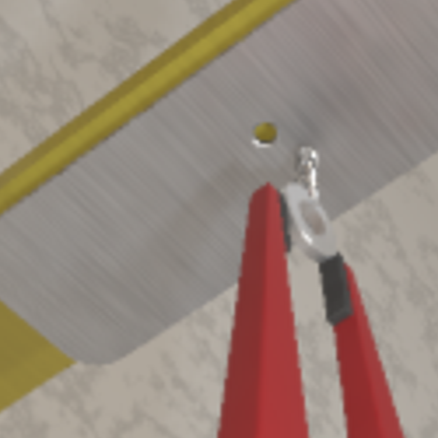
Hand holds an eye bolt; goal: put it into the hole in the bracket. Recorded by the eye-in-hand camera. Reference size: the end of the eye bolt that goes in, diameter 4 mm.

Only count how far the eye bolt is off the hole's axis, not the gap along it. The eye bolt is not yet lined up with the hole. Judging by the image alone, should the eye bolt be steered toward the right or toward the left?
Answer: Toward the left
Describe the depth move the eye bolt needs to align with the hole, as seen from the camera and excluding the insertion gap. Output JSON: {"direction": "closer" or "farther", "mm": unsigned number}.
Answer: {"direction": "closer", "mm": 3}
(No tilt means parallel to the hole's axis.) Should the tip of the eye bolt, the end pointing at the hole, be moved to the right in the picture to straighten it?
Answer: No
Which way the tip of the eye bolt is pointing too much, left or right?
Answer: It points too much to the right.
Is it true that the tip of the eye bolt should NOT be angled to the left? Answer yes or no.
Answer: no
